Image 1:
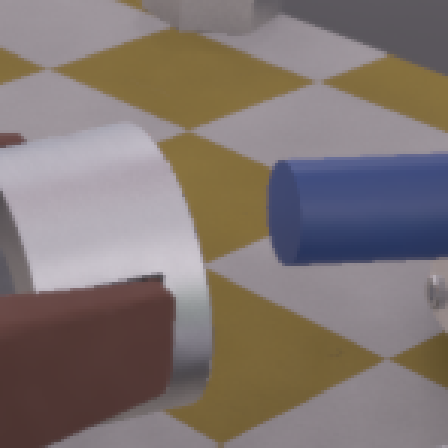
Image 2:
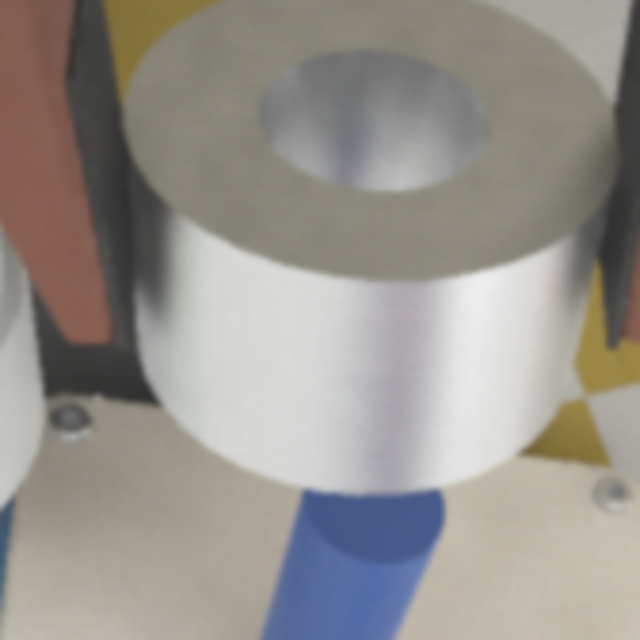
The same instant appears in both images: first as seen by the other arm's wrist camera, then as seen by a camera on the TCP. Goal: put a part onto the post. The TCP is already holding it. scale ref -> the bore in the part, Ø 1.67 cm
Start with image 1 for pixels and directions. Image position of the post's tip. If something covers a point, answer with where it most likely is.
(283, 213)
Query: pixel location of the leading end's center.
(156, 262)
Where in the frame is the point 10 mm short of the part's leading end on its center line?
(80, 279)
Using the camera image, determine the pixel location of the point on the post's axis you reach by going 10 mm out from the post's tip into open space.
(206, 216)
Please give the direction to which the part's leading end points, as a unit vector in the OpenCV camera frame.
[0.96, -0.21, 0.16]
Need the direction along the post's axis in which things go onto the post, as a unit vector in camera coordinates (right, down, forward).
[0.99, -0.04, 0.10]
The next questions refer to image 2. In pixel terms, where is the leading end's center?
(356, 337)
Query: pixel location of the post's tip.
(375, 502)
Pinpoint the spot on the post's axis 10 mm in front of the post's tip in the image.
(399, 434)
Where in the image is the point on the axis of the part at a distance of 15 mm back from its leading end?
(369, 181)
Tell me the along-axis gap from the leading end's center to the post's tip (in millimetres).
18 mm
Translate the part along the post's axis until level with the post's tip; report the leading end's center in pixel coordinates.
(319, 466)
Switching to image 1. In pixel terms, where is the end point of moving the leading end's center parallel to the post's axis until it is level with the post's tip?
(293, 255)
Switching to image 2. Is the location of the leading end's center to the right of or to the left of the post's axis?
left
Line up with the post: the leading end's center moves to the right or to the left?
right
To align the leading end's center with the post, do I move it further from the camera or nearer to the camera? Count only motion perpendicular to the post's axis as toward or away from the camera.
nearer
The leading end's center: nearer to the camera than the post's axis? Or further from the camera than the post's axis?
further
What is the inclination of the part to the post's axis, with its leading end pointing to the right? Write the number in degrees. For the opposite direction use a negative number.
9
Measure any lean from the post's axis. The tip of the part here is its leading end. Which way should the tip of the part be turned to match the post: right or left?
Left
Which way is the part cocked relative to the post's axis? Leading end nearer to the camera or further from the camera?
nearer
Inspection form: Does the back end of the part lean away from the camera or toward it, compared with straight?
The back end leans 5° away from the camera.
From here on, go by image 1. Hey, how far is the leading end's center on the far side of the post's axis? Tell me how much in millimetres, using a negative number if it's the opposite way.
-3
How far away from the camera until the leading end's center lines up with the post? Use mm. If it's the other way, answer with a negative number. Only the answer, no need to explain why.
3
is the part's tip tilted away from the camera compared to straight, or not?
yes
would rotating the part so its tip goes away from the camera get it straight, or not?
no
